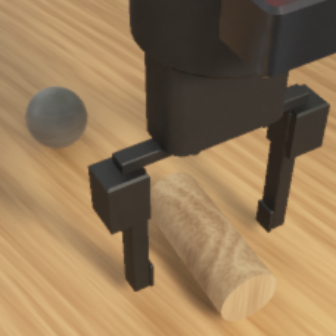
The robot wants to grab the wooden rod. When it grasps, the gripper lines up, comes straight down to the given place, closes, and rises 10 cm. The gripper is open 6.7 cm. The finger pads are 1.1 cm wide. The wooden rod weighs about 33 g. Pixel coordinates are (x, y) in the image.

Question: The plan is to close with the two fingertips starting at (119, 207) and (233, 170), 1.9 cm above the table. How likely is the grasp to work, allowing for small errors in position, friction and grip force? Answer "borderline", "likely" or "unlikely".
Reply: borderline
